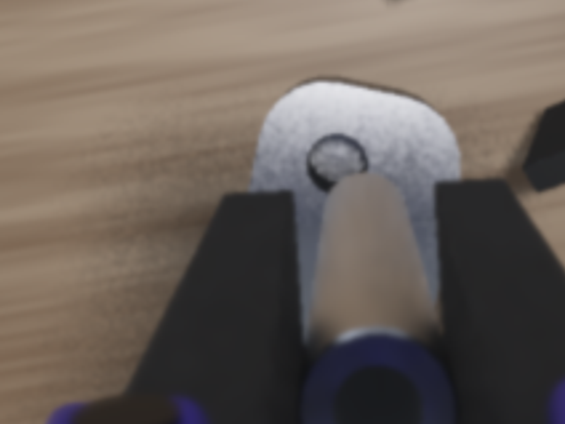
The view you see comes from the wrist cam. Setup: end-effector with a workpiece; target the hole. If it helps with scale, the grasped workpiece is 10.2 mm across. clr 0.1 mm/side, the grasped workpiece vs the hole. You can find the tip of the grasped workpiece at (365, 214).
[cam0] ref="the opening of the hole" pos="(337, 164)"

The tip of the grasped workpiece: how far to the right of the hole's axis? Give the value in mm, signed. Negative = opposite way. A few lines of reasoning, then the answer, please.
Tip at (365, 214), hole at (337, 164)
Gap along the axis ≈ 74.9 mm
Pushed straight in, it lands at (361, 157)
Its miss has a component of 24.5 px to the right
Scale that way ≈ 5.94 px/mm
Offset = 24.5 / 5.94 = 4.1 mm
=> 4.1
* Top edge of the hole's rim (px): (337, 133)
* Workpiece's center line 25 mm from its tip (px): (367, 245)
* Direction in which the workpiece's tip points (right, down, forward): [0.04, 0.08, 1.00]
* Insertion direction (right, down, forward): [0.04, 0.08, 1.00]
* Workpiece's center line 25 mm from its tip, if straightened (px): (367, 245)
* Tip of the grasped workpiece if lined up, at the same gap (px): (331, 224)
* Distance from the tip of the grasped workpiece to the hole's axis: 4.3 mm
